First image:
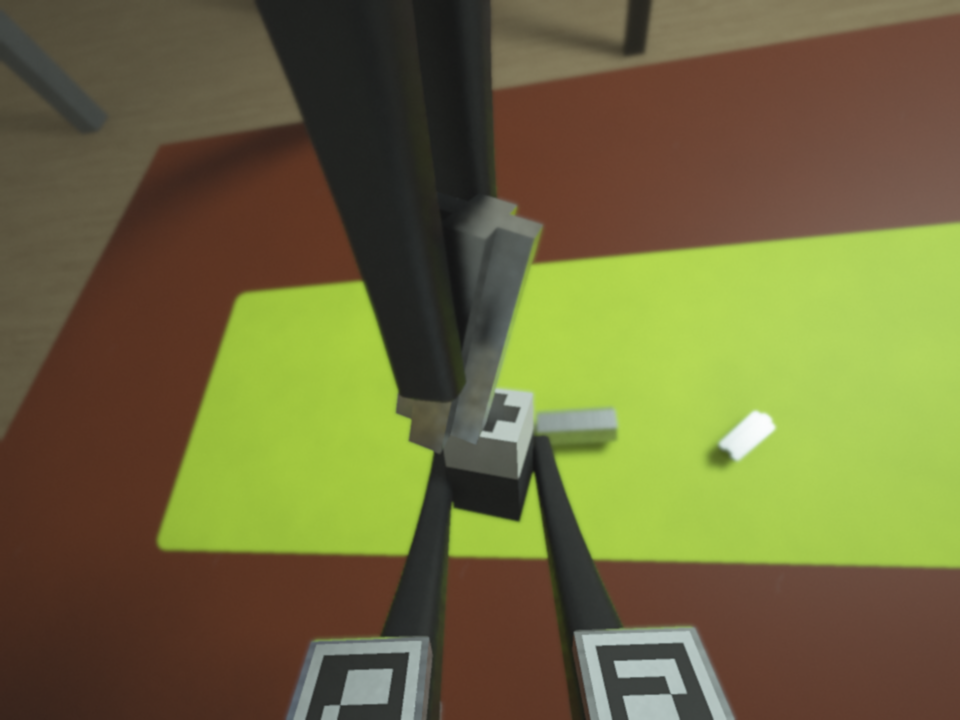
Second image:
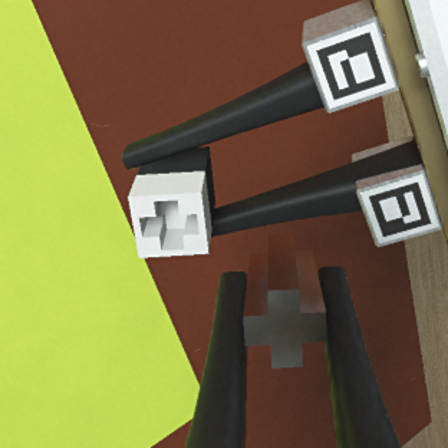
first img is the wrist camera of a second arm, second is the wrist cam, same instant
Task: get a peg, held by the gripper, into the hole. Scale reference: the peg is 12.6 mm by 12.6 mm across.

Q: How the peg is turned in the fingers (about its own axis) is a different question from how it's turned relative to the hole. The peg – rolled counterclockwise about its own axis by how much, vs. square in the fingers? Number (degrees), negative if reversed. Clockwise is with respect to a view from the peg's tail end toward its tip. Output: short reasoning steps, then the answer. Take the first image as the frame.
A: Across its tip, its midline runs from (402, 403) to (481, 433)
Square in the fingers, that would run from (402, 403) to (481, 433)
So it's rolled about 0°
Answer: 0
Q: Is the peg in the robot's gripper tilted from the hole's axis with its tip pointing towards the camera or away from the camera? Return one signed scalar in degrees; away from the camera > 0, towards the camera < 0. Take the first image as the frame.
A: 6
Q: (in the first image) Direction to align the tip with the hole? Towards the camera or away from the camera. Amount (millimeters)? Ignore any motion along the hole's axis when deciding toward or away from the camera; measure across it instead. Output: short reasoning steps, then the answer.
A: The first image: tip at (441, 418), hole at (488, 410)
The second image: tip at (282, 263), hole at (169, 225)
Let g be the gap along the axis, d the offset away from the first image's camera, and s the offset to the right in the first image
s ≈ -8.4 mm
In the first image it looks -0.5 mm out along the axis: 0.77 g + 0.63 d + 0.04 s = -0.5
In the second image it looks 23.5 mm across the axis (right is positive): -0.75 d - 0.66 s = 23.5
Solving: g = 19.4 mm, d = -23.9 mm
Answer: away, 23.9 mm
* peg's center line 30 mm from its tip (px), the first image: (480, 220)
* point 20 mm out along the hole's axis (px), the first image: (482, 330)
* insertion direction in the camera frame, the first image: [0.07, 0.84, 0.54]
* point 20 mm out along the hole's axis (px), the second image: (156, 278)
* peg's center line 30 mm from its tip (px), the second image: (285, 327)
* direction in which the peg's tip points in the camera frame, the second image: [-0.02, -0.16, 0.99]
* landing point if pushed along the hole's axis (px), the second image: (279, 214)
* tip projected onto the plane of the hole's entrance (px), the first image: (455, 504)
